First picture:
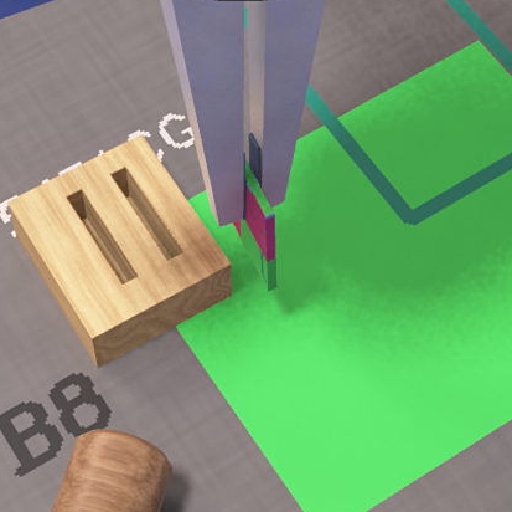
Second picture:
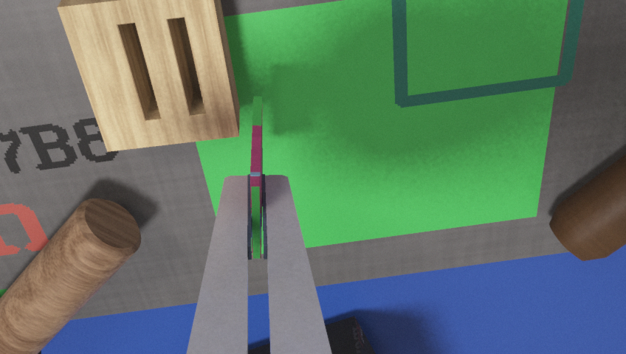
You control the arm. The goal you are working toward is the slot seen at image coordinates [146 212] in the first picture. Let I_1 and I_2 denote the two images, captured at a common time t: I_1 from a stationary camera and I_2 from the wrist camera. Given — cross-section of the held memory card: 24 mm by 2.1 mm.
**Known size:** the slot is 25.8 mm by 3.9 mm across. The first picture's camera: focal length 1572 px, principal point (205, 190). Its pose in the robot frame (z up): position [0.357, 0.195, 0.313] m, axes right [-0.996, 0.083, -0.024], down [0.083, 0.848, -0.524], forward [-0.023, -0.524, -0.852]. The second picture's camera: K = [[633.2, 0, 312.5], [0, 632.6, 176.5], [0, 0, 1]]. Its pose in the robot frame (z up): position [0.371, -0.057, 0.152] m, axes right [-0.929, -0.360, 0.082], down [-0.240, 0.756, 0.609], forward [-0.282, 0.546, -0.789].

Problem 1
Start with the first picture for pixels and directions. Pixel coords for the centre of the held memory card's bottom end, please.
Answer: (249, 245)

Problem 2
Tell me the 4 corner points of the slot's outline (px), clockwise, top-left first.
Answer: (110, 174), (125, 166), (183, 252), (167, 260)

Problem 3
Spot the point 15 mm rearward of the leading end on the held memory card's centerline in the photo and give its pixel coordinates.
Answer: (247, 210)

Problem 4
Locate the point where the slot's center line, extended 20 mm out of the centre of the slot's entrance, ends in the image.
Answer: (141, 163)

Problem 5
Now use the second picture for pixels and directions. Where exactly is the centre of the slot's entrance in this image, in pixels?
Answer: (187, 69)

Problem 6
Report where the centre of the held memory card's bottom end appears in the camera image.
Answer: (258, 136)

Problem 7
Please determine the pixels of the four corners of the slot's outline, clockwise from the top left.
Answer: (166, 19), (184, 17), (205, 114), (190, 115)

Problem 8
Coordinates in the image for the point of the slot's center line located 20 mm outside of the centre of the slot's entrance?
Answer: (180, 113)

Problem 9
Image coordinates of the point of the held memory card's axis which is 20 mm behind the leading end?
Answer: (256, 185)

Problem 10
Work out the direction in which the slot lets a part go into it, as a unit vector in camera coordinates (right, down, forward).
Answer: [-0.08, -0.61, 0.79]

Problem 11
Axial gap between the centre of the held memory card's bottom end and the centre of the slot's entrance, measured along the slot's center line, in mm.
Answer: 2.3 mm

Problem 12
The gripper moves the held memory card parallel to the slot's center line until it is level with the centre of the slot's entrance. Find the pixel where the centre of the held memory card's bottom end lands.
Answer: (258, 131)

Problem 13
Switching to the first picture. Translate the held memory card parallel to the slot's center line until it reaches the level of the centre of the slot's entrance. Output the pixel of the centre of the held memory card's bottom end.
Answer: (249, 250)

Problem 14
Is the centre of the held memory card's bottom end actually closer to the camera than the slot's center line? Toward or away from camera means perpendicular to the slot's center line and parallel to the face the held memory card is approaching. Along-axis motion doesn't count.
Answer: yes

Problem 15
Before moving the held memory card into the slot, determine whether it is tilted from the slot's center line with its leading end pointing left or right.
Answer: right

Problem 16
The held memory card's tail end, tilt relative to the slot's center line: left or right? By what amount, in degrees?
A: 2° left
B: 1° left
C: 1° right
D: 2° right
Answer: A

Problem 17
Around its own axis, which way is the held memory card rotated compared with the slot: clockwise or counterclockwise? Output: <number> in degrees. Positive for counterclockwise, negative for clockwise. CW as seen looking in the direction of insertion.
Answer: -7

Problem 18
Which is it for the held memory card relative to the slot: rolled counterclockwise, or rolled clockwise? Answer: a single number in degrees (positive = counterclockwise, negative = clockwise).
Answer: -7

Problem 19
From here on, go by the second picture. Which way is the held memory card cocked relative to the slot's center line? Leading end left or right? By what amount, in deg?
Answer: 2° right

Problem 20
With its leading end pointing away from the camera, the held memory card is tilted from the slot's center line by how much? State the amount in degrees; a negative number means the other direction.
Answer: 0
